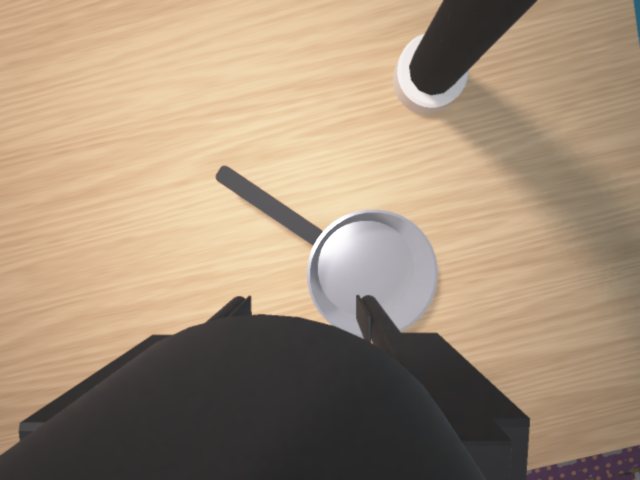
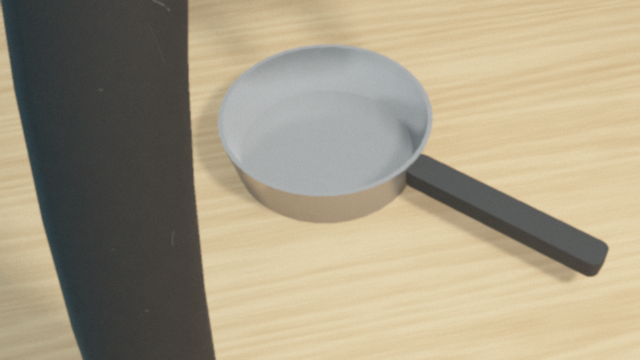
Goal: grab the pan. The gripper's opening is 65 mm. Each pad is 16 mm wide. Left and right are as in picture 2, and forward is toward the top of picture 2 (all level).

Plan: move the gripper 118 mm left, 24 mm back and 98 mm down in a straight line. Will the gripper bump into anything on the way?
No
